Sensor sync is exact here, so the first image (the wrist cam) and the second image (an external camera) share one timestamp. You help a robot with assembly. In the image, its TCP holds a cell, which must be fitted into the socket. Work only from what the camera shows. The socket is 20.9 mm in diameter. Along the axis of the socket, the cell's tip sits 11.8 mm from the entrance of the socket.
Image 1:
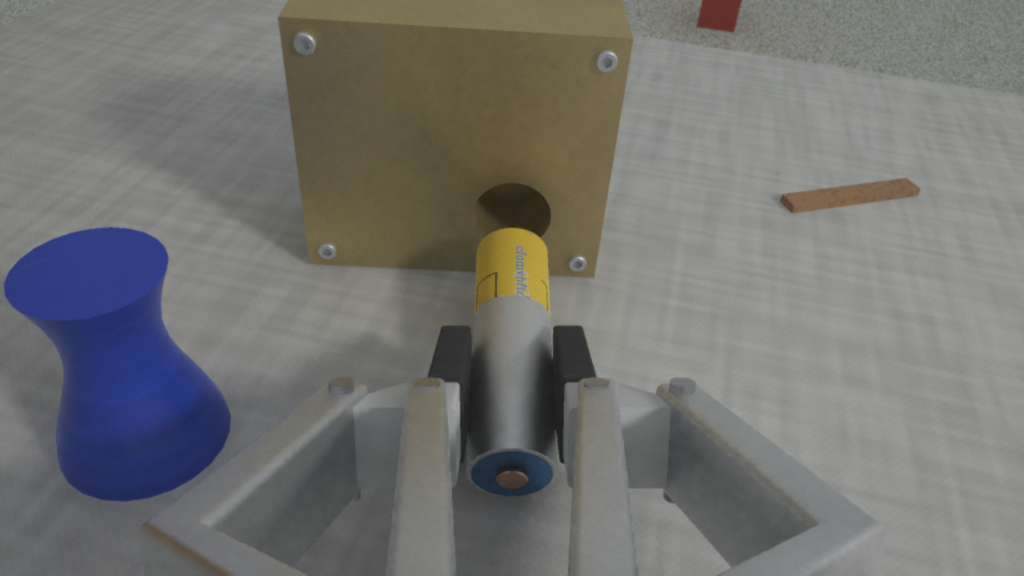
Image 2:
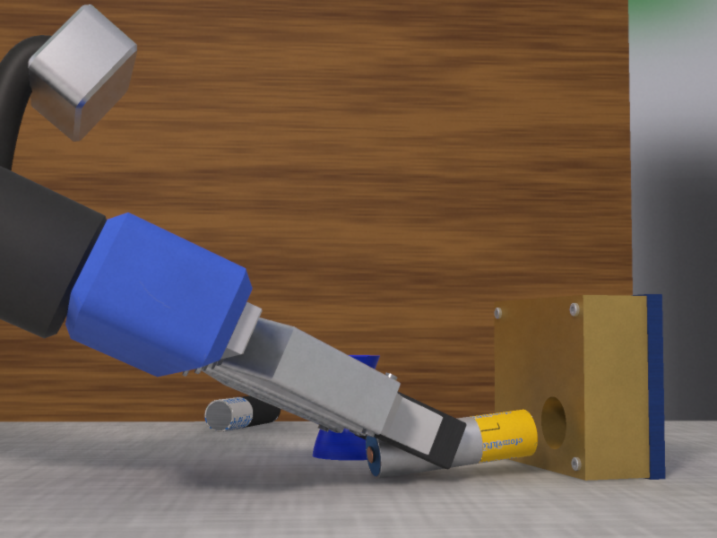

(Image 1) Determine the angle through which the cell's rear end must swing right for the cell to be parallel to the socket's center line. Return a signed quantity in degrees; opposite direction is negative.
0.0
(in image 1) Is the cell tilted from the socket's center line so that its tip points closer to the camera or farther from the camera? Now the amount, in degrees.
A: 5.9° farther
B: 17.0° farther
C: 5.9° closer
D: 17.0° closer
C
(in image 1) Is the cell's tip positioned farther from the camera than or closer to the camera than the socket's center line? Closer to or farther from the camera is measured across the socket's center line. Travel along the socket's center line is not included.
farther
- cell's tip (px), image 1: (512, 253)
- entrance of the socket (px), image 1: (511, 216)
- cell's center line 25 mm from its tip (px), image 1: (512, 325)
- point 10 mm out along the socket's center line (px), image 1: (511, 238)
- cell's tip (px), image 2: (527, 432)
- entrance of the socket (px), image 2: (553, 422)
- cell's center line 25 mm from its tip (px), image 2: (469, 440)
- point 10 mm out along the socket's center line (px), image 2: (530, 423)
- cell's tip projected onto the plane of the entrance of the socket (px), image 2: (553, 431)
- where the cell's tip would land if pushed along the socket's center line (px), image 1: (512, 227)
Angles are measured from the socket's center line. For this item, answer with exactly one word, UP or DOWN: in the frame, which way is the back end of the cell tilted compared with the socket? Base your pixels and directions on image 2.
DOWN
